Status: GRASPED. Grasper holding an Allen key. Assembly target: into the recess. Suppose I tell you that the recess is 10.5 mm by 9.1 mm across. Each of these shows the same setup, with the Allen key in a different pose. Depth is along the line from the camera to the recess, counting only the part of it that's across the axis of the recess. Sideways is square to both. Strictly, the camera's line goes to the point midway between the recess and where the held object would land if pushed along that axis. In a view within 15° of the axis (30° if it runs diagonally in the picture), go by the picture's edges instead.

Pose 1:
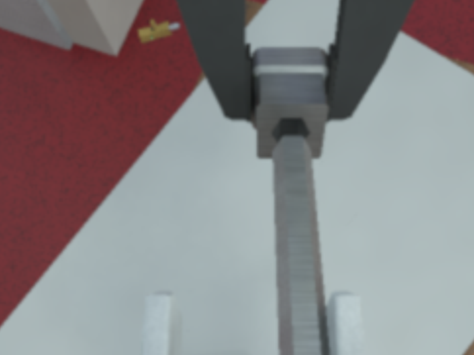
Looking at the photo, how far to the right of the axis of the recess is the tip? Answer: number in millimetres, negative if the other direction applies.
0.0

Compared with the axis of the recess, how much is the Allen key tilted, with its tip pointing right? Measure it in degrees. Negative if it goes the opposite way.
0

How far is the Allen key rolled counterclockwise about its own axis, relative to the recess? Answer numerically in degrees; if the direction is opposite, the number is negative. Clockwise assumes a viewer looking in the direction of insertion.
0

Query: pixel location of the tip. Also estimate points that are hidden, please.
(291, 149)

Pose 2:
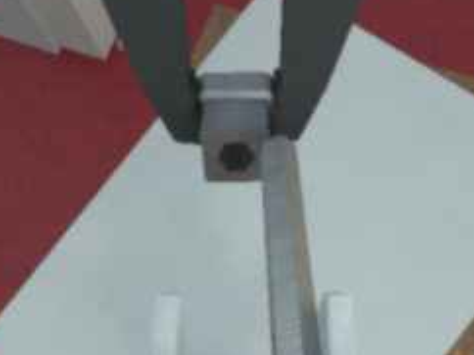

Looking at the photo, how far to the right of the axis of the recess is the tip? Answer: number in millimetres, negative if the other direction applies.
11.0

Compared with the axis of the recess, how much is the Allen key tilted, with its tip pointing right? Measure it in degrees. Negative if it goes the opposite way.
-1

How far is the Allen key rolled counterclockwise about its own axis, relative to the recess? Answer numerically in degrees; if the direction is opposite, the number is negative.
22

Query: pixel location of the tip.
(277, 150)

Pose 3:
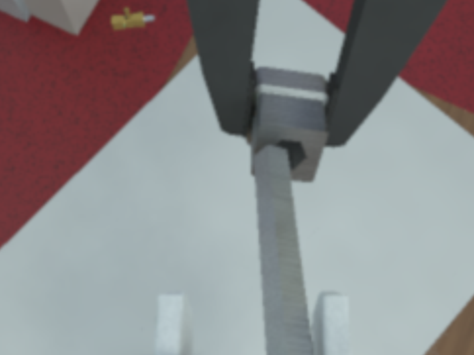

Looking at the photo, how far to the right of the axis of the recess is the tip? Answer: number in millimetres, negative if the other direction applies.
-4.4

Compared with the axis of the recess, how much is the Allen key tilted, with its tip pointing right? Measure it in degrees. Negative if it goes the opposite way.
-2

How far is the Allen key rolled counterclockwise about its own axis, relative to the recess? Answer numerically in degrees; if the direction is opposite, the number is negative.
-10

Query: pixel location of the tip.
(271, 159)

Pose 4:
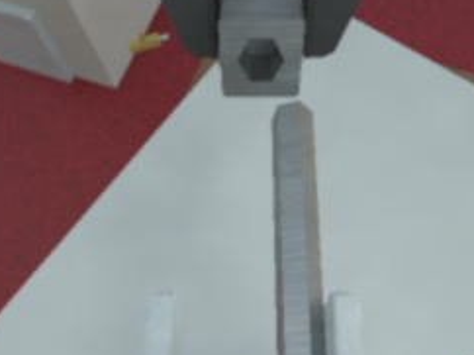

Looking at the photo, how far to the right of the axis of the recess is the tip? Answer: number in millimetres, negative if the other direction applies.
6.3

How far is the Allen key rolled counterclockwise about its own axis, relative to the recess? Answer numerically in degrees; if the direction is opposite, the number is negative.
15

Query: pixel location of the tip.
(291, 114)

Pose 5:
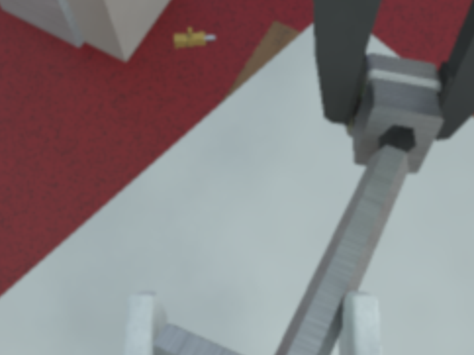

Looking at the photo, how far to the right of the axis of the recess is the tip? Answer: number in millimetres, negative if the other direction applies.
-2.0

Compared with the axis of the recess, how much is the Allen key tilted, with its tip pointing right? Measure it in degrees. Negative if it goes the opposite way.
20

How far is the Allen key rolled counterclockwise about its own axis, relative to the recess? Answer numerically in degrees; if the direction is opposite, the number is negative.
2

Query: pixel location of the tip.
(390, 161)

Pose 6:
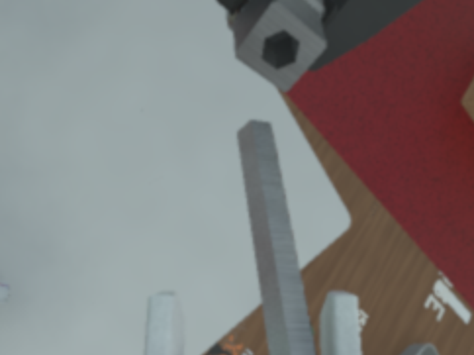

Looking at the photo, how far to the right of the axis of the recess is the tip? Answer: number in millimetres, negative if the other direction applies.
-8.6

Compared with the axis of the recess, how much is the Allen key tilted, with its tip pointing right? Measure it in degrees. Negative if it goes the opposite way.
-3

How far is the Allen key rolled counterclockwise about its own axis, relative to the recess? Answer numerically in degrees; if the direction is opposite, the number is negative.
21

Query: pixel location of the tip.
(255, 133)

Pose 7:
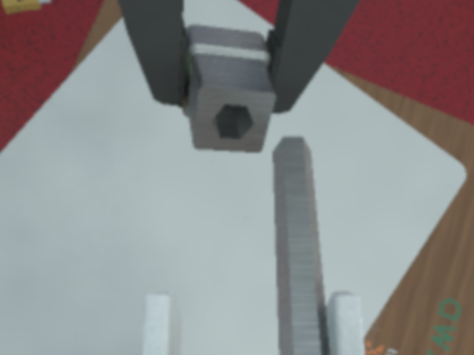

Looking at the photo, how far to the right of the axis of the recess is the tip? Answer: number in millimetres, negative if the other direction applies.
12.3

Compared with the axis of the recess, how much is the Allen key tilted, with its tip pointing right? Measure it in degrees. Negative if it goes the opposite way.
9

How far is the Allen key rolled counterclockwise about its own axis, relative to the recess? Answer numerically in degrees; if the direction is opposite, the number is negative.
11

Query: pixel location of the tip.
(291, 149)

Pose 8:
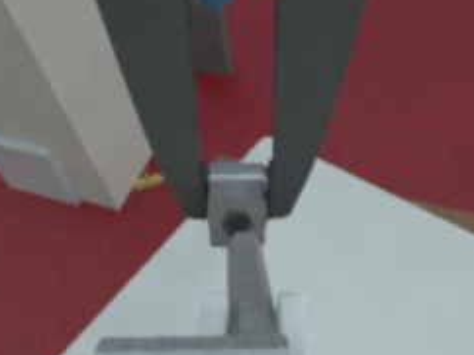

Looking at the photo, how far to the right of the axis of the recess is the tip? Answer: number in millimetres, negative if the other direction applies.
2.2

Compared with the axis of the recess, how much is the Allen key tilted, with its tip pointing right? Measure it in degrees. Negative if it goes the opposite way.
-1

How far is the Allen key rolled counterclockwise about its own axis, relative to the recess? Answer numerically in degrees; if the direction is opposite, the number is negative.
-1

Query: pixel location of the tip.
(244, 246)
